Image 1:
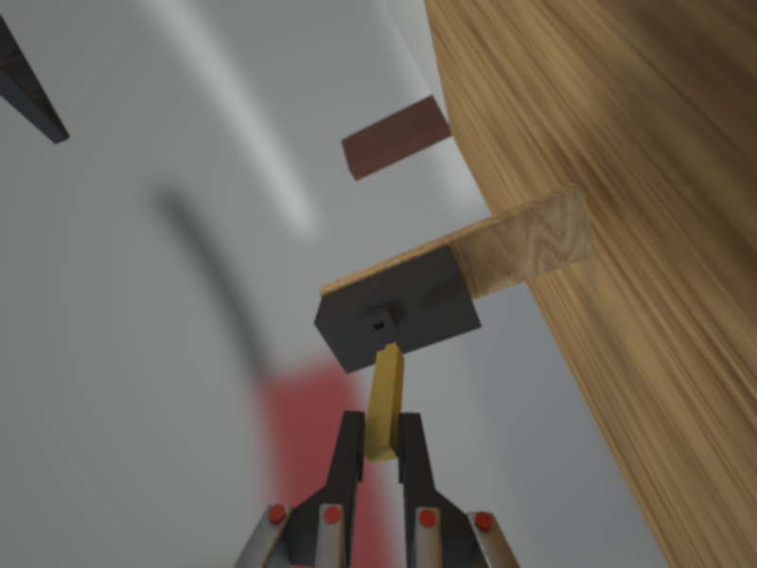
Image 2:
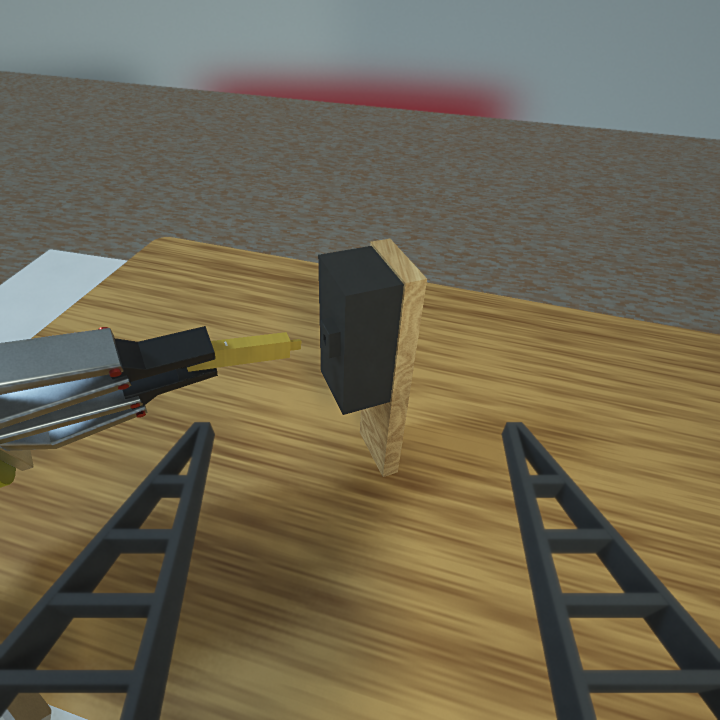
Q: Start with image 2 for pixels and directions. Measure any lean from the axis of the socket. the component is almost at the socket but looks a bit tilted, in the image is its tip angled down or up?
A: its tip is angled down.

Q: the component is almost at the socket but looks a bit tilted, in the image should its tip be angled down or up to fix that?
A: its tip should be angled up.

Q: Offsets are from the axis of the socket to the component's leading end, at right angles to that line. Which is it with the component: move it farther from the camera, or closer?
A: Move it closer to the camera, 7.6 mm.

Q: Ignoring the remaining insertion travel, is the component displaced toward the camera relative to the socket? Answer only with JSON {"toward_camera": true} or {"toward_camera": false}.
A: {"toward_camera": false}

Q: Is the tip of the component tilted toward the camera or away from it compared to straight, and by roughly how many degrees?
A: Away from the camera, 4°

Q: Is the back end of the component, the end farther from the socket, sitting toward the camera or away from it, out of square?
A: Toward the camera

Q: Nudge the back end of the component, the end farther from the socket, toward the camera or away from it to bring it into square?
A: Away from it
